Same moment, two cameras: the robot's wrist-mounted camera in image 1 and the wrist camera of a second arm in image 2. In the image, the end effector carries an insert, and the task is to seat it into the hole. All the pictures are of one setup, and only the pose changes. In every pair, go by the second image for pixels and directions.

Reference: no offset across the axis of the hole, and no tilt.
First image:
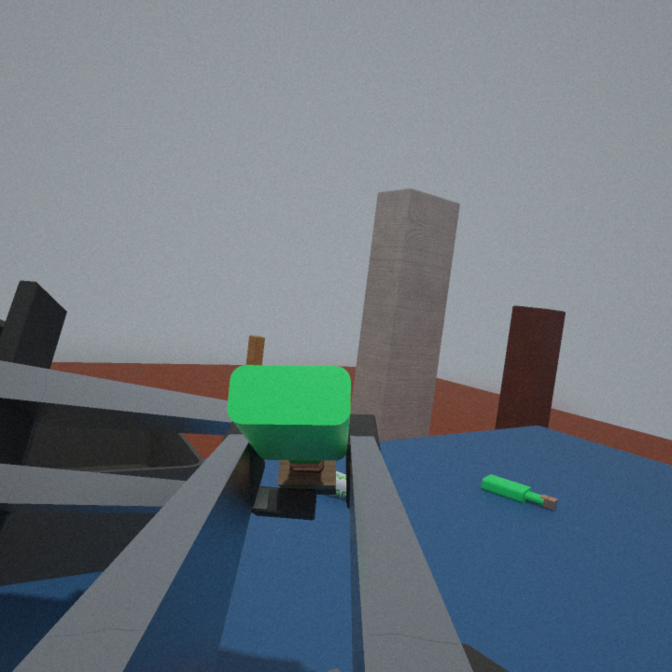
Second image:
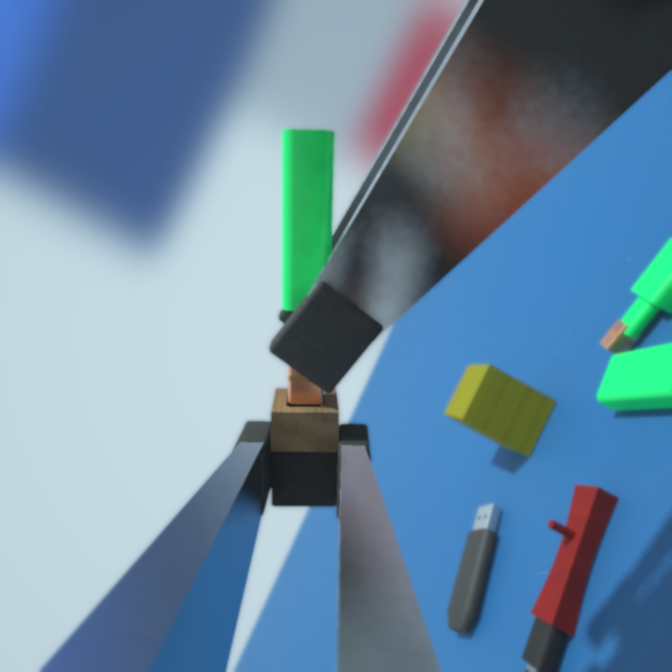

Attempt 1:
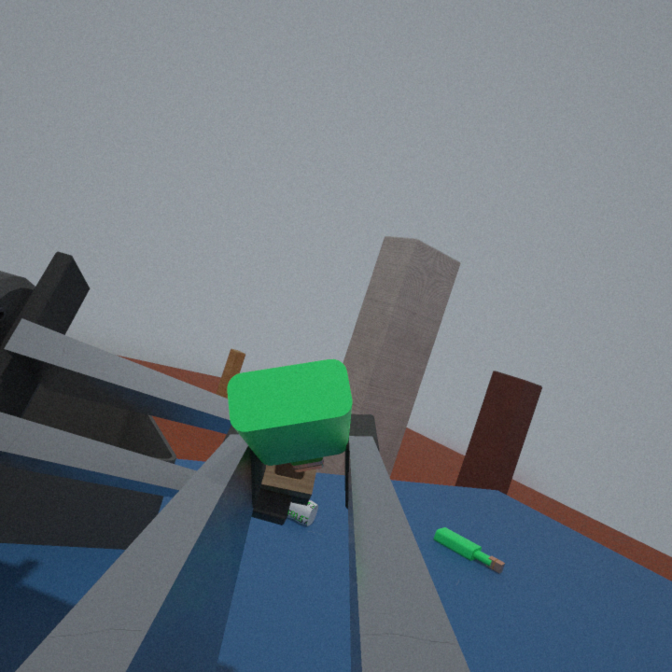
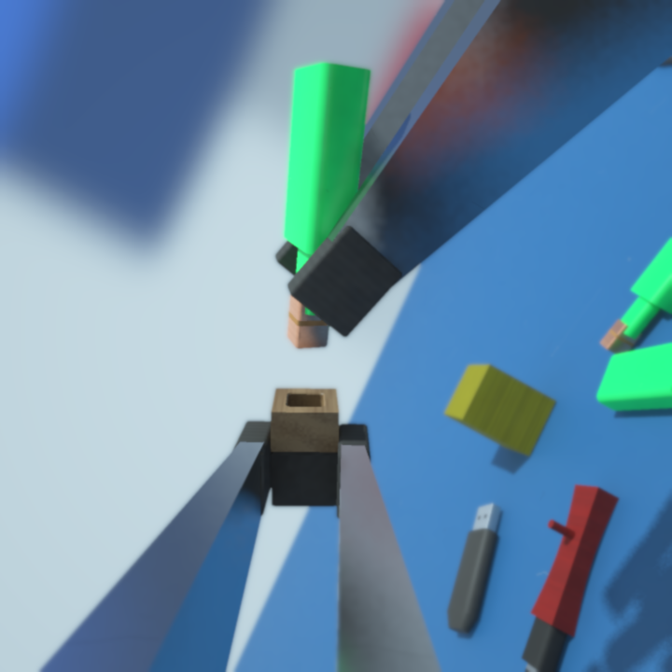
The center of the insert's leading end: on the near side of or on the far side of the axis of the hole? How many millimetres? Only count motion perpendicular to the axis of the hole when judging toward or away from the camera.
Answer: far side, 3.9 mm
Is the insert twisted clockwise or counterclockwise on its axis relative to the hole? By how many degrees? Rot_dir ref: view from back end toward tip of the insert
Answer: counterclockwise, 20°
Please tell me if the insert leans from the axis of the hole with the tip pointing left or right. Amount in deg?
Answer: left, 4°
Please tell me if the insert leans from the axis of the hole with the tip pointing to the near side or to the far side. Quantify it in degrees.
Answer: far side, 6°

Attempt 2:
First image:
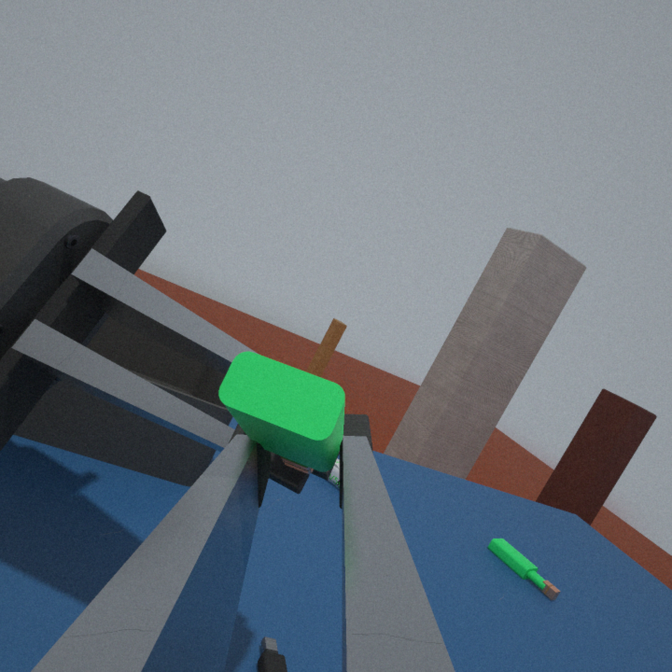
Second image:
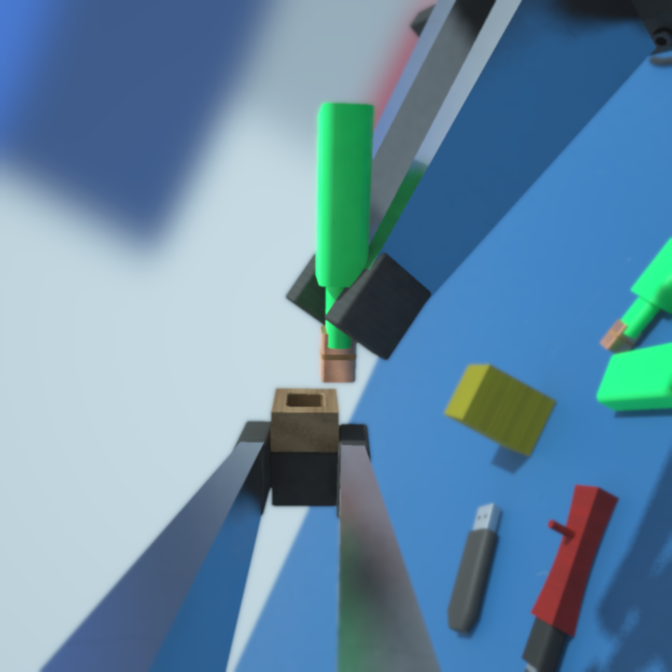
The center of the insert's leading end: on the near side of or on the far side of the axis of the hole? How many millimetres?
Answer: far side, 0.9 mm
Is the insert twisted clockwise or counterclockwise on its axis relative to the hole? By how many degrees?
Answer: counterclockwise, 2°
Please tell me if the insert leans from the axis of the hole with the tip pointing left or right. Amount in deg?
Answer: 0°
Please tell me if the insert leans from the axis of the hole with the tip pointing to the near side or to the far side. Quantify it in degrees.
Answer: 0°
